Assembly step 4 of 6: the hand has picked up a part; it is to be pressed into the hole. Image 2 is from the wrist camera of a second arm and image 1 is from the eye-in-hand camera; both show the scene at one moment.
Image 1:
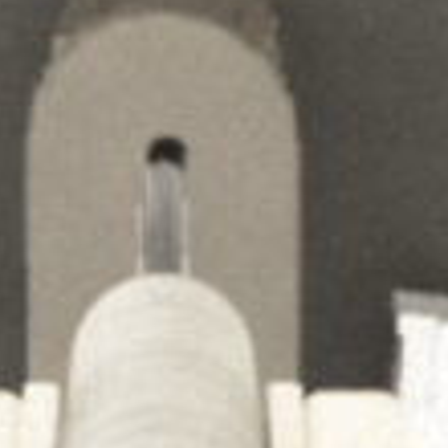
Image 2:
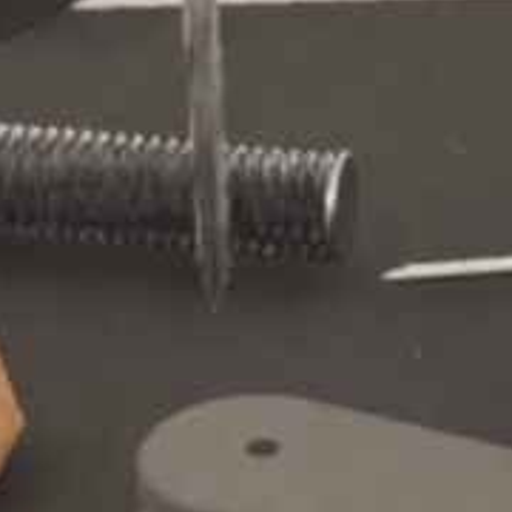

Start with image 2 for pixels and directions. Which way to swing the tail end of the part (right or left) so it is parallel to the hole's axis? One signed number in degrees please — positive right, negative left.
-1
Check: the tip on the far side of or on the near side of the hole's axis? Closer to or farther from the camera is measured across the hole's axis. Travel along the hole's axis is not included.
Far side
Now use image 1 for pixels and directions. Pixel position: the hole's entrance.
x=167, y=156
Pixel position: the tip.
x=162, y=162
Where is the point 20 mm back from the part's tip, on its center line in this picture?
x=162, y=262
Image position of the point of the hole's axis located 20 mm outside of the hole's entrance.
x=160, y=241
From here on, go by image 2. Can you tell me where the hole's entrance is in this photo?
x=262, y=448
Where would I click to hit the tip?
x=216, y=309
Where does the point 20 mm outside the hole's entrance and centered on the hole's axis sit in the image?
x=252, y=276
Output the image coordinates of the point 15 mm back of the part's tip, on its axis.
x=209, y=167
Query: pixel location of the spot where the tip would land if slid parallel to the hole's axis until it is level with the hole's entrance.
x=225, y=438
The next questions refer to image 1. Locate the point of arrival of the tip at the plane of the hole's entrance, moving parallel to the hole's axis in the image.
x=167, y=105
